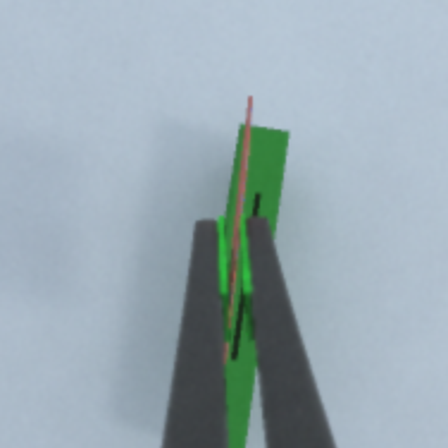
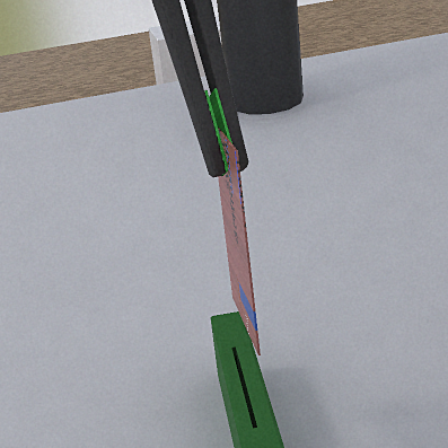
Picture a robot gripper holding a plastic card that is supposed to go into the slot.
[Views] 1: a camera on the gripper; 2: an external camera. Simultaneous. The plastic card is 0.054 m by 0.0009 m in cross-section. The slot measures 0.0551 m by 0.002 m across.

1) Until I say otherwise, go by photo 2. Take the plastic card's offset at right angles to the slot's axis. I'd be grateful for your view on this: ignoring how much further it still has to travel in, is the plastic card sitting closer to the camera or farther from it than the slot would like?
farther
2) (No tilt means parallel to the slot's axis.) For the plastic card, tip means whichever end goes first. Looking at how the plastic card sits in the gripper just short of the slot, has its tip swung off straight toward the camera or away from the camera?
Its tip has swung 8° toward the camera.
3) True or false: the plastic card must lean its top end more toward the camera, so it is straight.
True
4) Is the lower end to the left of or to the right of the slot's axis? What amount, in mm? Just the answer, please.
3.7 mm right
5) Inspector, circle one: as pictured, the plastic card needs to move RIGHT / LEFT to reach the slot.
Left
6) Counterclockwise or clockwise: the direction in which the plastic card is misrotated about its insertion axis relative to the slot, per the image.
counterclockwise
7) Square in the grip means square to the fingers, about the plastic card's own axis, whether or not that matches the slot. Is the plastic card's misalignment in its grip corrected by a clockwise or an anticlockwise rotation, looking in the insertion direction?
Anticlockwise
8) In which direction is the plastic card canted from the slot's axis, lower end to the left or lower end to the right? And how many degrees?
0 deg
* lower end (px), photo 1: (236, 259)
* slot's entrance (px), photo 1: (246, 275)
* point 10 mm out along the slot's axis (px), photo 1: (247, 269)
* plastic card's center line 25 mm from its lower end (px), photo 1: (236, 253)
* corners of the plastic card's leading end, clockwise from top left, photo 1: (243, 170), (247, 171), (228, 349), (225, 348)
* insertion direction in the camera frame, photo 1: [-0.10, 0.34, 0.93]
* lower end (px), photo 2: (245, 324)
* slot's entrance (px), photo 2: (243, 384)
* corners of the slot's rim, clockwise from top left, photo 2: (231, 348), (235, 347), (257, 426), (252, 427)
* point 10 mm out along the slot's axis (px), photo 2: (241, 366)
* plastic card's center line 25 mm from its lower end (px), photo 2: (239, 272)
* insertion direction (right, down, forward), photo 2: [0.11, 0.90, 0.42]
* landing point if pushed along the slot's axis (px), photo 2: (251, 380)
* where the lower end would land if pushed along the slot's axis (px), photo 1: (233, 277)
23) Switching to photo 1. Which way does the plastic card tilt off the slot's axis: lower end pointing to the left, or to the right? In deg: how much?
1 deg right
